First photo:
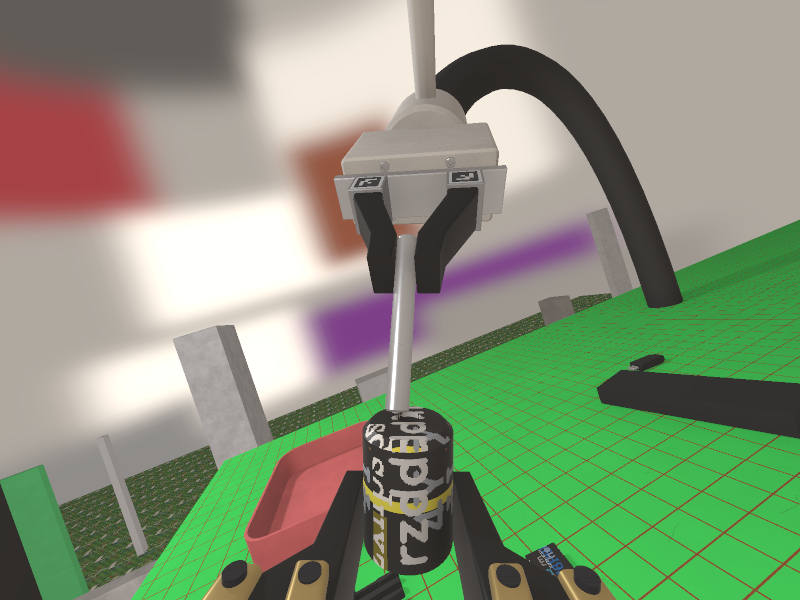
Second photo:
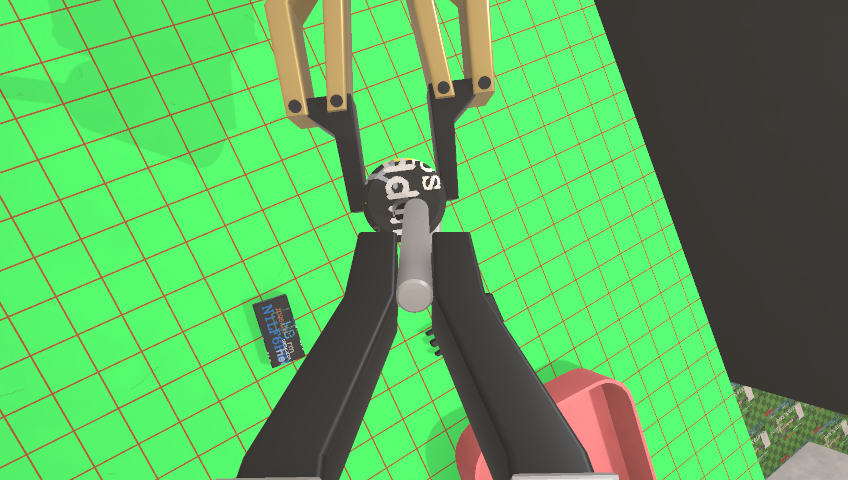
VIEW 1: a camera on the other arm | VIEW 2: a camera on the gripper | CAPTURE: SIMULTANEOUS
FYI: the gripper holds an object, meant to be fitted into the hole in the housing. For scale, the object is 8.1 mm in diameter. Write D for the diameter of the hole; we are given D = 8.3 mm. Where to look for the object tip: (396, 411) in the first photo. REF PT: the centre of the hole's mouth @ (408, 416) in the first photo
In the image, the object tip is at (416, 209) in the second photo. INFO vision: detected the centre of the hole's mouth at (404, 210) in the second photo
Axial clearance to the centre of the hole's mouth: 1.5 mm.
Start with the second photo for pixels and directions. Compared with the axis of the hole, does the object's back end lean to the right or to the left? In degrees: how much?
Left, 1°
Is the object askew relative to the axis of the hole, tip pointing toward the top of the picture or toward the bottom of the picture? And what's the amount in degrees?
Up, 20°
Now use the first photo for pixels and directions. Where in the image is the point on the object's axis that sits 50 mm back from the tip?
(405, 270)
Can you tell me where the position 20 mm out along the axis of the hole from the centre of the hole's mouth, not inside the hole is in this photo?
(408, 356)
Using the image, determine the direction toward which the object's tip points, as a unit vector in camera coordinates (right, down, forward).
[-0.06, 0.96, -0.28]
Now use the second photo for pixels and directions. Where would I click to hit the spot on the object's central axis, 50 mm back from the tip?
(414, 271)
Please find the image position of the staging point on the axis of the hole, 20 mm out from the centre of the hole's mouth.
(403, 207)
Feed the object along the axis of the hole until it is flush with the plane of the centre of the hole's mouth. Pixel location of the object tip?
(416, 209)
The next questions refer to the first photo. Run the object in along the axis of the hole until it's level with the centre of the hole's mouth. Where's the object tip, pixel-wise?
(396, 415)
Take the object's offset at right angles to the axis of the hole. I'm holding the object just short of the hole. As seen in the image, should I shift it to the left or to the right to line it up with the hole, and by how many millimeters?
To the right, 3.9 mm
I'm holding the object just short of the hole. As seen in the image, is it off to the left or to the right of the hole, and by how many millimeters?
To the left, 3.9 mm
